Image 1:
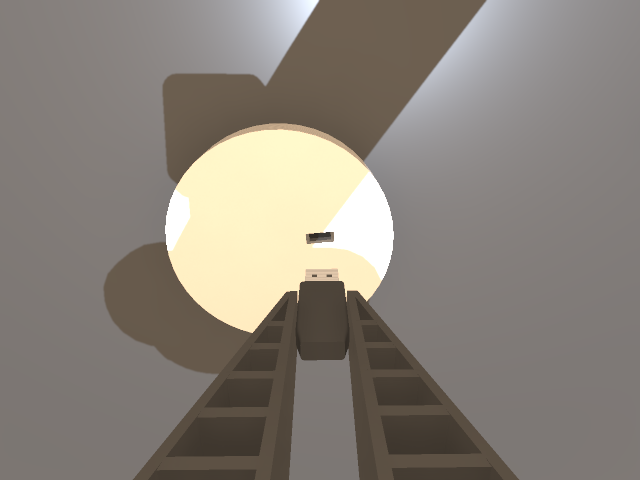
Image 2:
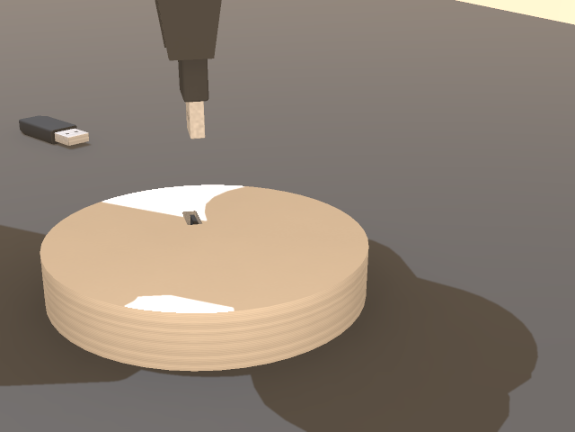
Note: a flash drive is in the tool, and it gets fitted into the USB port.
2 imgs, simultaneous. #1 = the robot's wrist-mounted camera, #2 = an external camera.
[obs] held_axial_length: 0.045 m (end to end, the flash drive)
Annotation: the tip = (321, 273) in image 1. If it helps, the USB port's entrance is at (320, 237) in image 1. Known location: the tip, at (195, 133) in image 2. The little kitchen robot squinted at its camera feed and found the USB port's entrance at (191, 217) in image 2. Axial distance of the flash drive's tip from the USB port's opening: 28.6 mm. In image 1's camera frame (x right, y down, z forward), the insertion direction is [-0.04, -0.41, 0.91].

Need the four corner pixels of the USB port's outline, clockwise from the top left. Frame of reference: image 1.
(305, 234), (333, 231), (334, 241), (306, 244)

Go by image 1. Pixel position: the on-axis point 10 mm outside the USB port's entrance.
(321, 247)

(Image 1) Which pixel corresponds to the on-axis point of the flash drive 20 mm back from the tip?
(322, 302)

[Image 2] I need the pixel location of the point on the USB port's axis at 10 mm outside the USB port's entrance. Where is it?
(191, 188)

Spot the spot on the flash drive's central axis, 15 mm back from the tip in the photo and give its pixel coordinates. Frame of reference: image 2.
(193, 86)

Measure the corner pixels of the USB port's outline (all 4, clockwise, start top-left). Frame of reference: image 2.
(181, 211), (196, 210), (202, 223), (187, 225)

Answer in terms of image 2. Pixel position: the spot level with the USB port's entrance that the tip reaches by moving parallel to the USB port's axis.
(198, 217)

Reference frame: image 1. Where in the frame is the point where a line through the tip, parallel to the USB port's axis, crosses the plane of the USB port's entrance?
(319, 242)

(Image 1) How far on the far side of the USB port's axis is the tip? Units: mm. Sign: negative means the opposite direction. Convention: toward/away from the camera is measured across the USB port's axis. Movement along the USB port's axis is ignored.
2

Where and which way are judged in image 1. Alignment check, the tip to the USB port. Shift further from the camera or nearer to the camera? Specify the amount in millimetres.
2 mm nearer

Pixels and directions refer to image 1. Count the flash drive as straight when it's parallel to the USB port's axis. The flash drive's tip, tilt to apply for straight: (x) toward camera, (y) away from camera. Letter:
x

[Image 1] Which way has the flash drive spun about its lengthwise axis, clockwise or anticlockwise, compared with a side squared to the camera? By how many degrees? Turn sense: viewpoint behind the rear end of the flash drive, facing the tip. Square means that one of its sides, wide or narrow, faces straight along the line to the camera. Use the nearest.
0°

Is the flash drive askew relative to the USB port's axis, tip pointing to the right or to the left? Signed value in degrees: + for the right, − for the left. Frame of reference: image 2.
1
